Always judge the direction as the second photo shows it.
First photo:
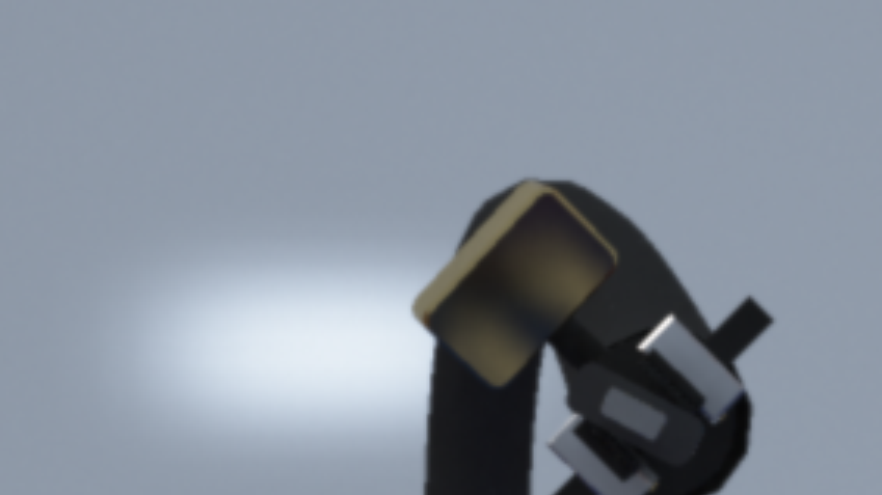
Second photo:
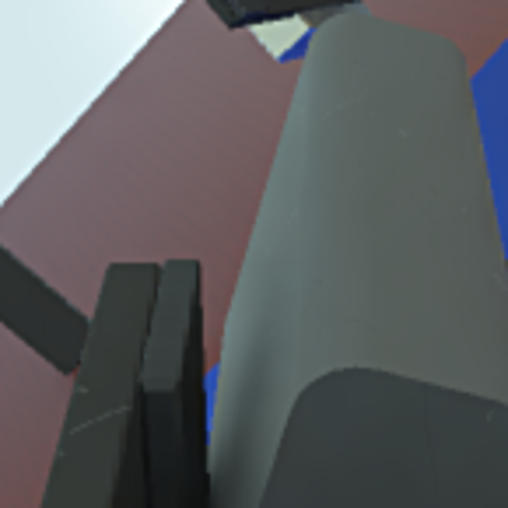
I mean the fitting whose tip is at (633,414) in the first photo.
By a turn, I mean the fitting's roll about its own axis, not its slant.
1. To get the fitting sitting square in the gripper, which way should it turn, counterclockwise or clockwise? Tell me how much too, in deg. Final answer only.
17° counterclockwise
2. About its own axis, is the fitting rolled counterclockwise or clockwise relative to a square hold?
Clockwise
